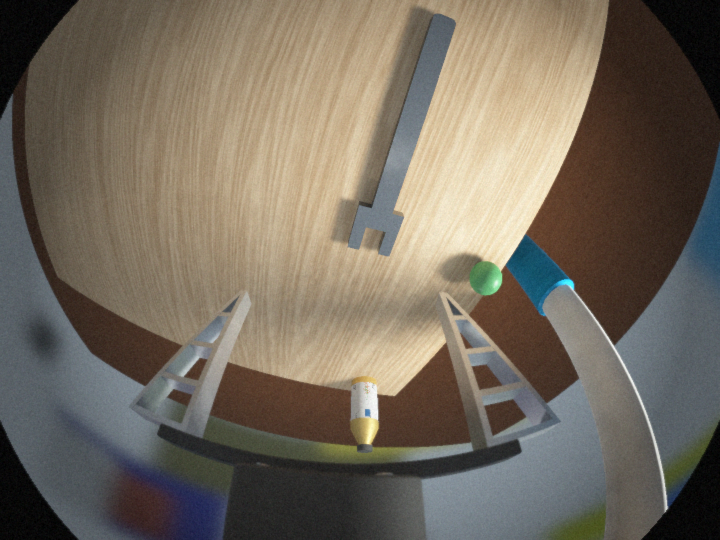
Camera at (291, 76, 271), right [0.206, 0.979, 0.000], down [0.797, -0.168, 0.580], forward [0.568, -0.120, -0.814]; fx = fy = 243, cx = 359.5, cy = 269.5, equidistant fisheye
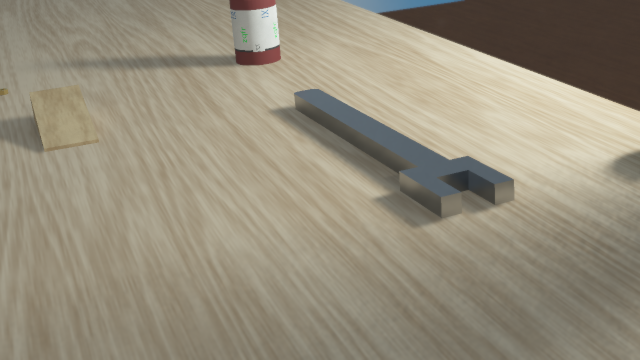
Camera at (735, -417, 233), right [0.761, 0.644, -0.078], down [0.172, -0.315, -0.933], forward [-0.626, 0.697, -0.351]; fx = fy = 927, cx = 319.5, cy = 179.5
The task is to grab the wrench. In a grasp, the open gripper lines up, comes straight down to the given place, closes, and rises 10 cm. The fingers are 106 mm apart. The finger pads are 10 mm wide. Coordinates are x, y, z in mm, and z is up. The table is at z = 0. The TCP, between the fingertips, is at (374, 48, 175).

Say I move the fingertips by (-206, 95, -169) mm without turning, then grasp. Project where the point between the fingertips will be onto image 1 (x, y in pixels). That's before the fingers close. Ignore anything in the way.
(399, 8)

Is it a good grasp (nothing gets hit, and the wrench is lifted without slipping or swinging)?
No.

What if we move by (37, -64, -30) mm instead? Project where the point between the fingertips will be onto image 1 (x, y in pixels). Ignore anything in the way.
(277, 319)

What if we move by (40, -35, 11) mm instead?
(303, 361)

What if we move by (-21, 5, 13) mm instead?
(337, 282)

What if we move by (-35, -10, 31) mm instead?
(284, 292)

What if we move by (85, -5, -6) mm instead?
(363, 371)

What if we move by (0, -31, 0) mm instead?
(288, 306)

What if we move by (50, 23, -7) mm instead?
(393, 340)

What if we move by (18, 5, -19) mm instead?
(357, 298)
